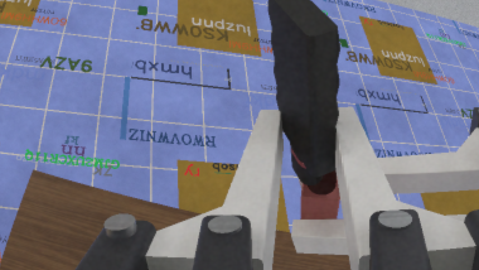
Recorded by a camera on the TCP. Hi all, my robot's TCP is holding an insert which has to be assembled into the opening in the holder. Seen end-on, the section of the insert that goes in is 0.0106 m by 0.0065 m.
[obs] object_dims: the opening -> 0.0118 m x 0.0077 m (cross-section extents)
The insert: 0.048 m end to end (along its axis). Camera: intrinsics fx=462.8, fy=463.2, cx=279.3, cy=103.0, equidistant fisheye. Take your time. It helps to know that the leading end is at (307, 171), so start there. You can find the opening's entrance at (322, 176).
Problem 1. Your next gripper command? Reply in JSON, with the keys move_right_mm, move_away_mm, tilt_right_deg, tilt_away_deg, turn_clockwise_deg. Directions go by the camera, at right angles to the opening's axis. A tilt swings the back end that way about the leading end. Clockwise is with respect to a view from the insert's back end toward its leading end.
{"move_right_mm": 4.0, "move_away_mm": 0.2, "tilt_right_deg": 3, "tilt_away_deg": -3, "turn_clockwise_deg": 30}
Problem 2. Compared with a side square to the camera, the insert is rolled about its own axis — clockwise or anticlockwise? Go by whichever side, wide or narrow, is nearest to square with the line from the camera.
Anticlockwise
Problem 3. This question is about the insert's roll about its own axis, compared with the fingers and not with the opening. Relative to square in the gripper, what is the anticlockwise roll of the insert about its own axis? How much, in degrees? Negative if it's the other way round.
24
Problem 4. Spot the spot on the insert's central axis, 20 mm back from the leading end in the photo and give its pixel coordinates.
(305, 115)
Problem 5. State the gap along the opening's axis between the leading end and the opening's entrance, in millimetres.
2.4 mm
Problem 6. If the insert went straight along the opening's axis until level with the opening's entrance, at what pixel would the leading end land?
(307, 176)
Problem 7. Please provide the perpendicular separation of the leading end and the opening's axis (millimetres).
4.0 mm
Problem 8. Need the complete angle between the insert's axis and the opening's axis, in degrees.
5 degrees
